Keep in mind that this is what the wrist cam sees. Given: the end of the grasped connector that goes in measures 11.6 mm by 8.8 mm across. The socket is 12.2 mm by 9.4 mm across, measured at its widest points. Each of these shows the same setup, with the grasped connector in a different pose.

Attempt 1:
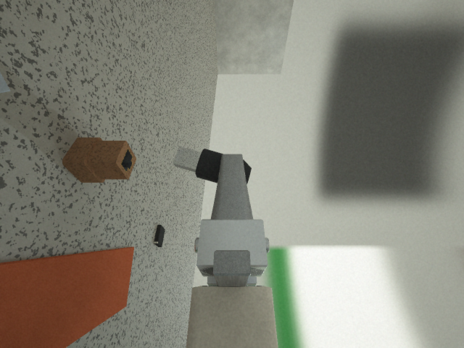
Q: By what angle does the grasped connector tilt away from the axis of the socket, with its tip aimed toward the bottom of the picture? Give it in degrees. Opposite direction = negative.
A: -16

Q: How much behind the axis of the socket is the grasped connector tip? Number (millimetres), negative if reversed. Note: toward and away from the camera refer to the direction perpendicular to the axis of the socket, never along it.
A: 3.2
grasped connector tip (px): (177, 156)
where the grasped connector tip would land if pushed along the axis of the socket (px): (129, 156)
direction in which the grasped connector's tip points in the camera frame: [-0.96, -0.27, 0.01]

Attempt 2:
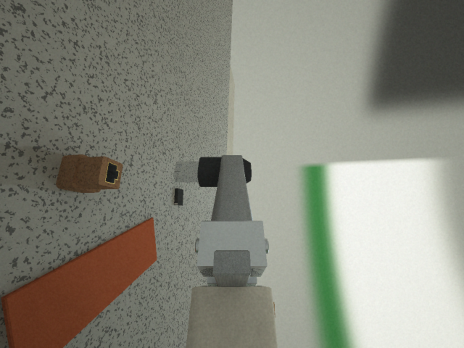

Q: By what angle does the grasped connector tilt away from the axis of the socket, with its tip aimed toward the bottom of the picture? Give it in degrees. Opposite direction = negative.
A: -3

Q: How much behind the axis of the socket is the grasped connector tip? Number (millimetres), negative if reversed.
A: 4.1
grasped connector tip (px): (175, 171)
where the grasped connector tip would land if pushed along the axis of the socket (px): (116, 174)
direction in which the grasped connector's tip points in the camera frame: [-1.00, 0.00, 0.00]

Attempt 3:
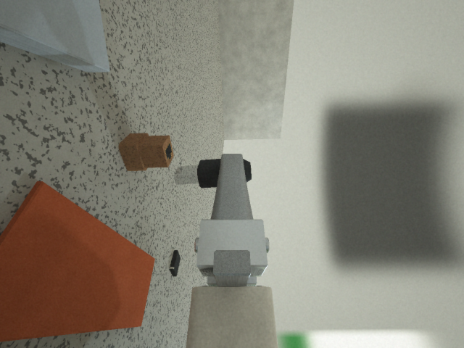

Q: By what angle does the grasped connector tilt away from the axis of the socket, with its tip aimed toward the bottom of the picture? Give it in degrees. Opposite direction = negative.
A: 2

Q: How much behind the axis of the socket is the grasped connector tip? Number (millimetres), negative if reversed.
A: -16.4
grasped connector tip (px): (176, 175)
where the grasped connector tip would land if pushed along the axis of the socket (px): (161, 175)
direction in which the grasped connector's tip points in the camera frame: [-1.00, 0.06, 0.05]

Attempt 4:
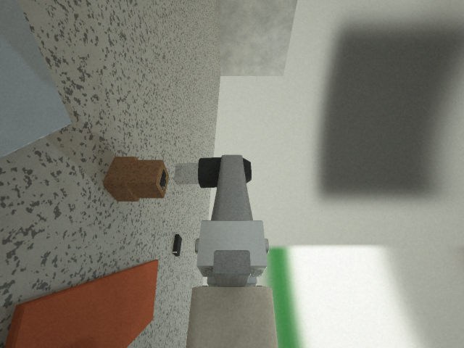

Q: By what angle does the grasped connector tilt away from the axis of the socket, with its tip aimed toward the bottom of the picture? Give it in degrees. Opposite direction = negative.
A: 2

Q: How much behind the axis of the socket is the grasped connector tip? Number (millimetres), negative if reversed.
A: 2.6
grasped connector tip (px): (176, 174)
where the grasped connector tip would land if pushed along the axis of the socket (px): (164, 174)
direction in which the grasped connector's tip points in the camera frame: [-1.00, 0.04, 0.01]

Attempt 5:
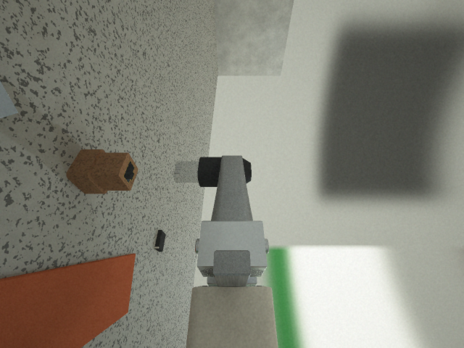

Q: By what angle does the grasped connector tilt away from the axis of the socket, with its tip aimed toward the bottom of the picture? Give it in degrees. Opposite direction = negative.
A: 0

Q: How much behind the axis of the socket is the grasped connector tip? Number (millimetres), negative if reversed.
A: 0.0
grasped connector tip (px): (175, 171)
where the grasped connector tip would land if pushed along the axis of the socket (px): (129, 171)
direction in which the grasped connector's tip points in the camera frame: [-1.00, 0.00, 0.00]

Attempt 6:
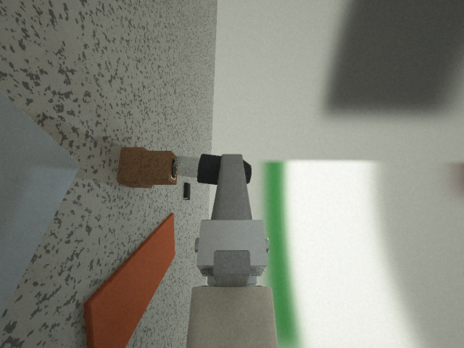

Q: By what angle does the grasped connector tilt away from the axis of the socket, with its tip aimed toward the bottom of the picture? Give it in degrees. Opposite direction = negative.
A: -7

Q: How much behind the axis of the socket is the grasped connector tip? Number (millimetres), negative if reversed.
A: -0.2
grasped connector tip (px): (175, 164)
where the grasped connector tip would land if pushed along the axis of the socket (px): (173, 164)
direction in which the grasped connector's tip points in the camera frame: [-0.99, -0.12, -0.06]

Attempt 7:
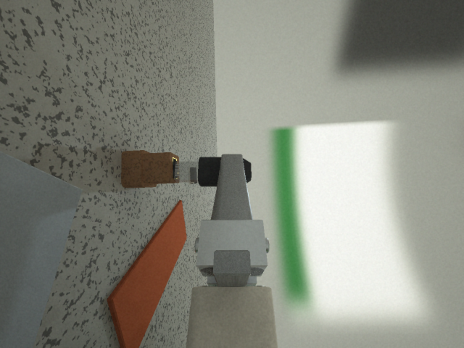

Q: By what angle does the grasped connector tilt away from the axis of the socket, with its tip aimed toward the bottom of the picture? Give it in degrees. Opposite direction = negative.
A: -3

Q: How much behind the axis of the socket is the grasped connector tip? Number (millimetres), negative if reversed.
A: -0.3
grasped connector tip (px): (175, 171)
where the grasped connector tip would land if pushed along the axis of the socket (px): (174, 171)
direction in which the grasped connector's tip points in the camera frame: [-1.00, 0.00, 0.00]

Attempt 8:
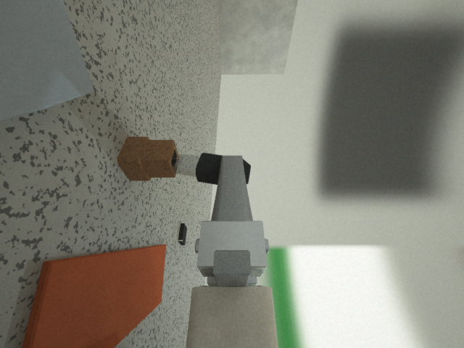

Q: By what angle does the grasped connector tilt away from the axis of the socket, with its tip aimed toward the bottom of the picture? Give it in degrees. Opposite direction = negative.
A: -9

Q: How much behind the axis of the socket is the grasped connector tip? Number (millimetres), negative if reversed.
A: 3.1
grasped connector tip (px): (177, 163)
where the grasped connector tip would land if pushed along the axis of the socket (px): (175, 163)
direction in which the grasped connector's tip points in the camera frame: [-0.98, -0.15, 0.12]
